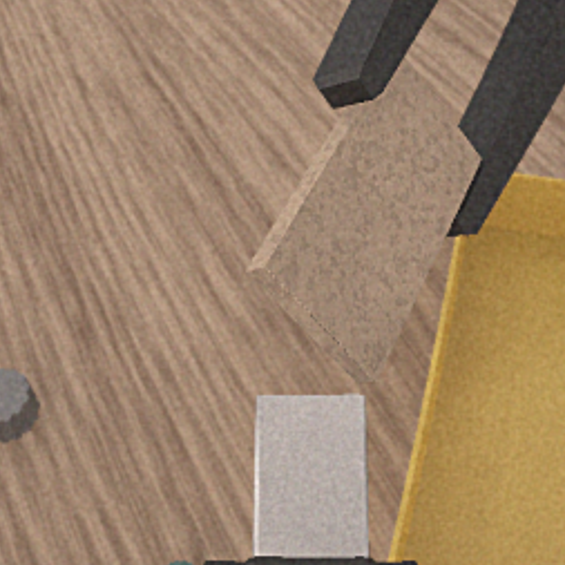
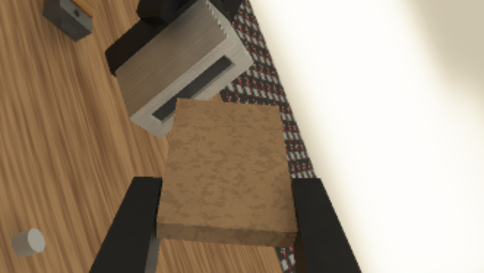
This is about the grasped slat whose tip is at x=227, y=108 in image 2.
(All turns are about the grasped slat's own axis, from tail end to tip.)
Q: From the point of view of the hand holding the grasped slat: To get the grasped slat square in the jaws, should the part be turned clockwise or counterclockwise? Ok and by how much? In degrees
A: 5° counterclockwise

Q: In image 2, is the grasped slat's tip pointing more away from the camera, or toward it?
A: away
